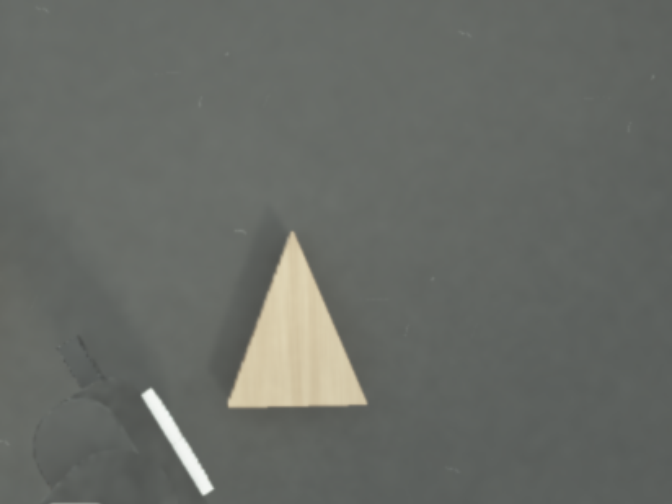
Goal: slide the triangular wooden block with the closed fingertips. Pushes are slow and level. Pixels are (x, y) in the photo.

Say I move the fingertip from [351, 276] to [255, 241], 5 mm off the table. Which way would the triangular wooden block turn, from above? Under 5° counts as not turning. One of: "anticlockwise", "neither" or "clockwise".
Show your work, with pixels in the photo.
In the photo, it goes mostly left.
The center of mass is at [293, 344].
The push's line passes above the center of mass.
Pushing left, above the center of mass, turns it counterclockwise.
Answer: anticlockwise
